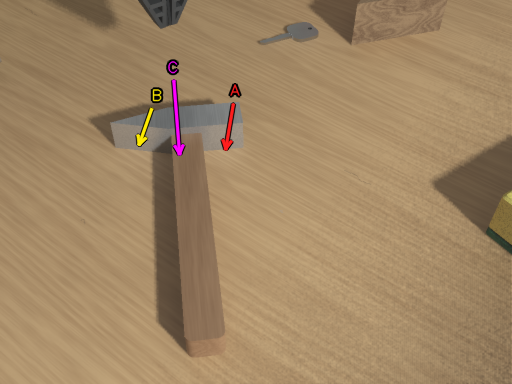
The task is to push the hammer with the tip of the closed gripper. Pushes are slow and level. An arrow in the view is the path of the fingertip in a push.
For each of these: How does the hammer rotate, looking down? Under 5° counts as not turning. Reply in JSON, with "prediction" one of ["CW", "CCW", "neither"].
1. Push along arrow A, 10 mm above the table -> {"prediction": "CW"}
